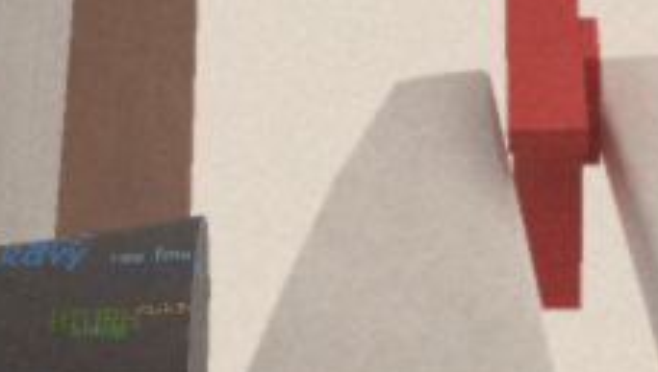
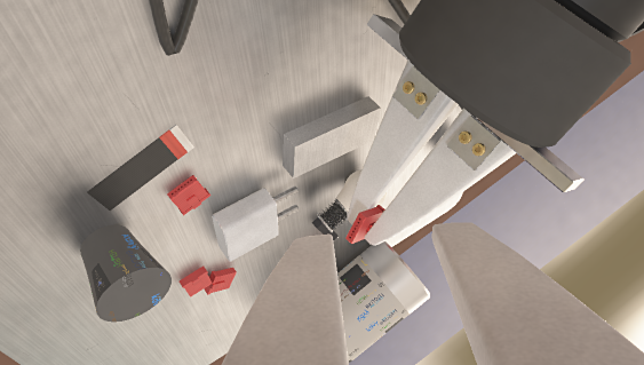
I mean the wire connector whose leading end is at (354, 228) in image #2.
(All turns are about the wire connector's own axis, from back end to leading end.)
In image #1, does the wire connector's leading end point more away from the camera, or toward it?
away

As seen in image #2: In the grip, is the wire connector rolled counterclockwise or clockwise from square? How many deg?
6 degrees counterclockwise

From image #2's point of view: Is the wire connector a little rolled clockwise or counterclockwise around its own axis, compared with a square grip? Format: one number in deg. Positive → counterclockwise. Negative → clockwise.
6
